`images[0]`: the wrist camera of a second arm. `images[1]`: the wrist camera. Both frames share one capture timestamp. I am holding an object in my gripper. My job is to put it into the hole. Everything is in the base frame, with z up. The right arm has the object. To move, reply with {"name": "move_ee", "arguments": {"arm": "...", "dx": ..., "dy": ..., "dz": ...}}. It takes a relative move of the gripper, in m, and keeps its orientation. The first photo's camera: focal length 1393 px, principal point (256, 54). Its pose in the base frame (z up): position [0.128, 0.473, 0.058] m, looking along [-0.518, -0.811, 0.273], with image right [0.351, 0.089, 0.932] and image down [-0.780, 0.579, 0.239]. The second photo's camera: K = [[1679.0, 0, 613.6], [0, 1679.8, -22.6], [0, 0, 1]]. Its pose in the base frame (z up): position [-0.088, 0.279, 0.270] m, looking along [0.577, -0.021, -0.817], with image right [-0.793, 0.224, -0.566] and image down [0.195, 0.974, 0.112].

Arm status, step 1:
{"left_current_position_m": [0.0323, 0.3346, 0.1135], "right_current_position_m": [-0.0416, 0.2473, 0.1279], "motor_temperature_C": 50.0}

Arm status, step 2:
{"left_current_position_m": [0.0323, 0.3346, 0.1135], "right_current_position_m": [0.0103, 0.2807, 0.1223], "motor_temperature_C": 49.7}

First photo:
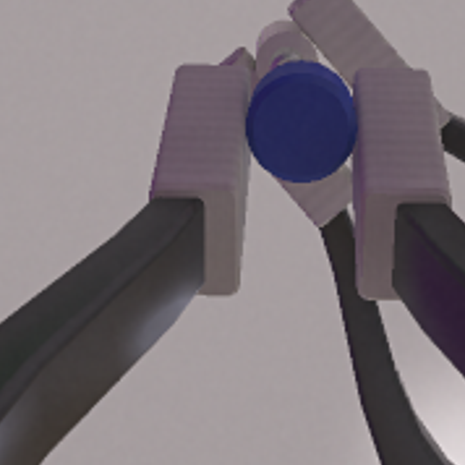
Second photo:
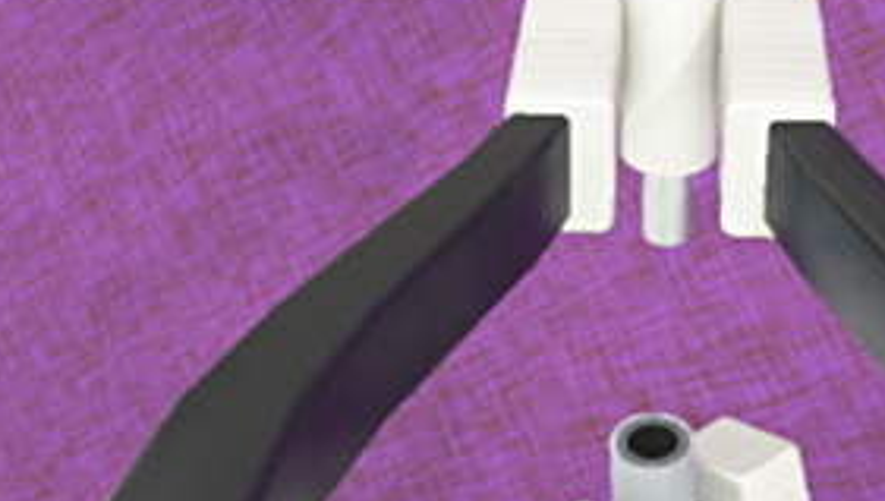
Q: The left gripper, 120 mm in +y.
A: {"name": "move_ee", "arguments": {"arm": "left", "dx": 0.0000, "dy": 0.1200, "dz": 0.0000}}
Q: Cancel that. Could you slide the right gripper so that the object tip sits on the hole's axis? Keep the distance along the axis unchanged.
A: {"name": "move_ee", "arguments": {"arm": "right", "dx": 0.0016, "dy": -0.0002, "dz": 0.0017}}
